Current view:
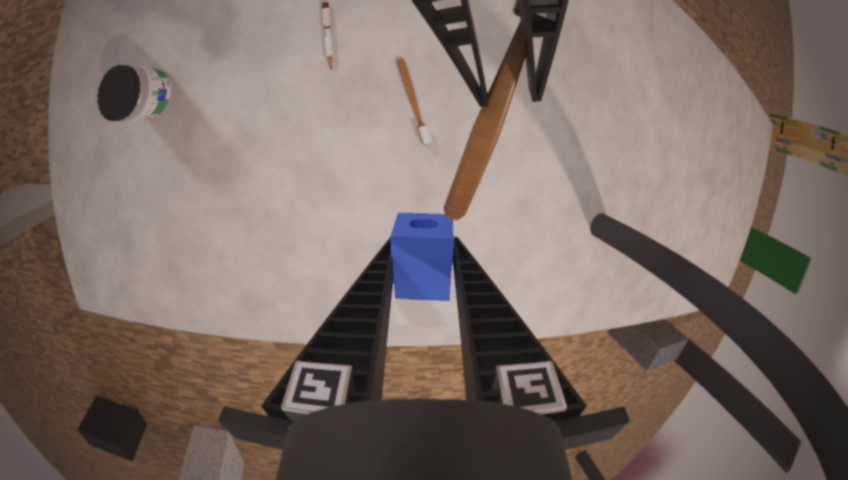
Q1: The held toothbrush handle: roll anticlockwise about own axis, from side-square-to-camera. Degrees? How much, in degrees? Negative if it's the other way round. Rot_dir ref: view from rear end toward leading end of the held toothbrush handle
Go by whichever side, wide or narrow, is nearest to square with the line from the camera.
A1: 12

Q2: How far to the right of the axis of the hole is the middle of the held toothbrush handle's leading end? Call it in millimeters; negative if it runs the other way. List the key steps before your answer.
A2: Leading end at [452, 217], hole at [423, 223]
Gap along the axis ≈ 3.9 mm
Pushed straight in, it lands at [451, 224]
Its miss has a component of 28.0 px to the right
Scale that way ≈ 2.24 px/mm
Offset = 28.0 / 2.24 = 12.5 mm
Answer: 12.5

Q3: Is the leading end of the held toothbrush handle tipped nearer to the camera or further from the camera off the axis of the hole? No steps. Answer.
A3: further

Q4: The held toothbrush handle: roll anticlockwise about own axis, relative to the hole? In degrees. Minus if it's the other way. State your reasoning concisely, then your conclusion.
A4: Across its leading end, its midline runs from [445, 215] to [458, 218]
Matched to the hole, that would run from [445, 215] to [458, 218]
So it's rolled about 0°
Answer: 0

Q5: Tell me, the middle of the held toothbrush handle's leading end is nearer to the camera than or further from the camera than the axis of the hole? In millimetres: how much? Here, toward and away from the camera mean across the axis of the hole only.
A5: 0.4 mm nearer

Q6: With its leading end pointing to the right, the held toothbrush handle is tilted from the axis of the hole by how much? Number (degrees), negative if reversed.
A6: -14

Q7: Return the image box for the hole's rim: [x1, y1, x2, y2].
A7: [408, 219, 438, 228]

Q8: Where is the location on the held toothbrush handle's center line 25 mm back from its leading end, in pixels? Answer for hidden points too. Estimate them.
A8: [470, 171]

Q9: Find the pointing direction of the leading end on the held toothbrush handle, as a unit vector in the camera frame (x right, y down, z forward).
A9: [-0.22, 0.66, 0.72]

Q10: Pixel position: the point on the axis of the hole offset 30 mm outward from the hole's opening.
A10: [423, 159]

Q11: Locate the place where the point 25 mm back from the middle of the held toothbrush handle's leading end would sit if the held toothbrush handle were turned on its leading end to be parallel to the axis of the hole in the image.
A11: [454, 162]

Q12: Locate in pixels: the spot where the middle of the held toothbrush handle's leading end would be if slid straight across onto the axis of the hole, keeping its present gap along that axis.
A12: [423, 215]

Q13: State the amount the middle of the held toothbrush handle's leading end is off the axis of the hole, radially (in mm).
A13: 12.5
